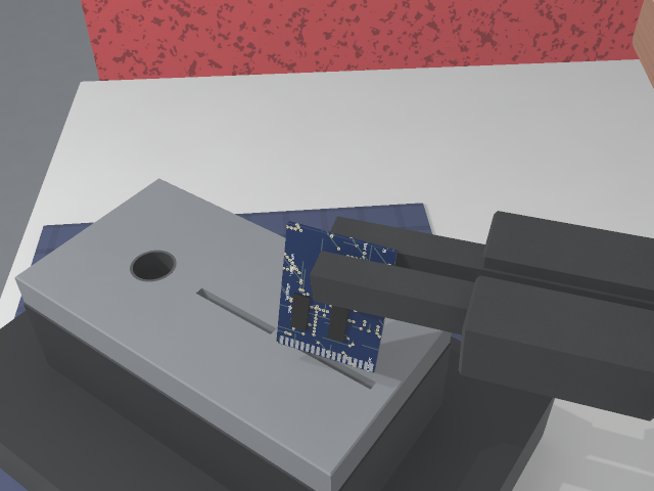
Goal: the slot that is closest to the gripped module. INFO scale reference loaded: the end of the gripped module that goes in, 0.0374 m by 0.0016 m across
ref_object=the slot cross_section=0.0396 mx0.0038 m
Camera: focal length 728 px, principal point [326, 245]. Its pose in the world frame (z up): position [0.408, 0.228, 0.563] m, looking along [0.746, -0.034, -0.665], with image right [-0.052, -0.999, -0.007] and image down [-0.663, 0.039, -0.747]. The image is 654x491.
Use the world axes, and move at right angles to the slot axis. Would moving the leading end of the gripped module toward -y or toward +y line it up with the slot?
-y

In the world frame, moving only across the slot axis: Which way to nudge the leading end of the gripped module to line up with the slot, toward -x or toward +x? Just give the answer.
+x

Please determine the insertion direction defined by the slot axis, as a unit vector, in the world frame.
[0.00, 0.00, -1.00]

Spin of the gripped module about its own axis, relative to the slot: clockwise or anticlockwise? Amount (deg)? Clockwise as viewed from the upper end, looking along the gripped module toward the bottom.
15.5 deg anticlockwise

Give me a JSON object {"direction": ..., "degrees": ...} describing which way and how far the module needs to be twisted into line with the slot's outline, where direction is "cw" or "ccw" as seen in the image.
{"direction": "cw", "degrees": 15.5}

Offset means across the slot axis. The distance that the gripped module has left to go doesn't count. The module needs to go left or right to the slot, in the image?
Right

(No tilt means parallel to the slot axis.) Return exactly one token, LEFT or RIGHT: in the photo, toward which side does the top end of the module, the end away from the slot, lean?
RIGHT

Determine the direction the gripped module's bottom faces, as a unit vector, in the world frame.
[-0.16, 0.12, -0.98]

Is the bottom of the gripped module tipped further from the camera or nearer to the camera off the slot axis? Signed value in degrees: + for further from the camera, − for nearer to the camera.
-9.9

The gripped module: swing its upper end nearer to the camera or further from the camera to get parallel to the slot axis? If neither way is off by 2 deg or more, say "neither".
Nearer

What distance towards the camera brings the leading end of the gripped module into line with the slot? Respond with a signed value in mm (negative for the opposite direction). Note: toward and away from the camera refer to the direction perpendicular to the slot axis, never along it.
-7.1
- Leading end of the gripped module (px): [325, 356]
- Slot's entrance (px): [329, 361]
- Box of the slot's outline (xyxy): [284, 335, 376, 389]
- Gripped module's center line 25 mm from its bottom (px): [332, 300]
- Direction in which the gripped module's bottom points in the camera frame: [-0.11, 0.85, 0.52]
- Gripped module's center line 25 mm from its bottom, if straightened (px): [324, 308]
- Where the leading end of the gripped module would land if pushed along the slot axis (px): [325, 376]
